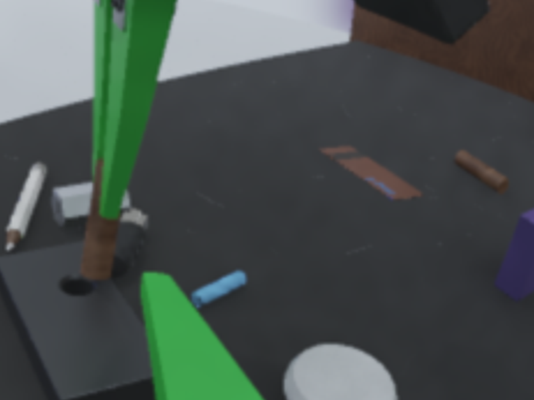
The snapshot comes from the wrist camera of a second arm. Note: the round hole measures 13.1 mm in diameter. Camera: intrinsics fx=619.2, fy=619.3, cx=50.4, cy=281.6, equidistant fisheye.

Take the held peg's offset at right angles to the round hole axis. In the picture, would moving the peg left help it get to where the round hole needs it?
Yes
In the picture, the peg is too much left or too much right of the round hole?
Too much right
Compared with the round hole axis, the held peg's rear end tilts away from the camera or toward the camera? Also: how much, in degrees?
away, 10.6°
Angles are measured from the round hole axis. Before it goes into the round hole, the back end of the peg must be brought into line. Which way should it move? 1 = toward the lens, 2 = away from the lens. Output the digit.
1
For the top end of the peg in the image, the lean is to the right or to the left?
right
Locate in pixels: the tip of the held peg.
[95, 273]
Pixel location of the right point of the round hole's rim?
[93, 285]
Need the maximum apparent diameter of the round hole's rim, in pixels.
32 px
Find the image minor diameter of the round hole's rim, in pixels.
18 px
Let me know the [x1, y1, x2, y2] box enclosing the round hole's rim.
[61, 275, 93, 294]
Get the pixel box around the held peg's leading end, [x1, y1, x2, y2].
[80, 267, 110, 280]
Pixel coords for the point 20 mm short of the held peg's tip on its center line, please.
[102, 228]
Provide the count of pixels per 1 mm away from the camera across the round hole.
1.4
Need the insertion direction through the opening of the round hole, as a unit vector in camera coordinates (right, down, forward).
[0.02, 0.82, 0.58]
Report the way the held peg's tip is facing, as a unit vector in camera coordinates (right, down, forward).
[-0.11, 0.90, 0.42]
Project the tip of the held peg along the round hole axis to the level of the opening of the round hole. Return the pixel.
[95, 278]
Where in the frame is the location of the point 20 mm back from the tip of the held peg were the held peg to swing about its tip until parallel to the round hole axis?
[96, 232]
